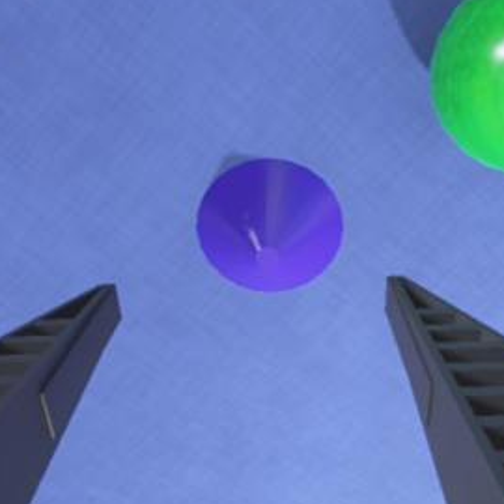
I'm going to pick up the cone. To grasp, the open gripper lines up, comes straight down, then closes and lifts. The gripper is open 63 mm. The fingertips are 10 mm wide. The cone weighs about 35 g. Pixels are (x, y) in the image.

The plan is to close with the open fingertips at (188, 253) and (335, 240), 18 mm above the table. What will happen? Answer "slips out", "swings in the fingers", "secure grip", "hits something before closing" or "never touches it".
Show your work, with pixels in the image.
Way in: clear.
The fingers overlap it by 10 mm from their tips.
They meet a corner or a slope.
That's too steep for friction to hold.
Answer: slips out
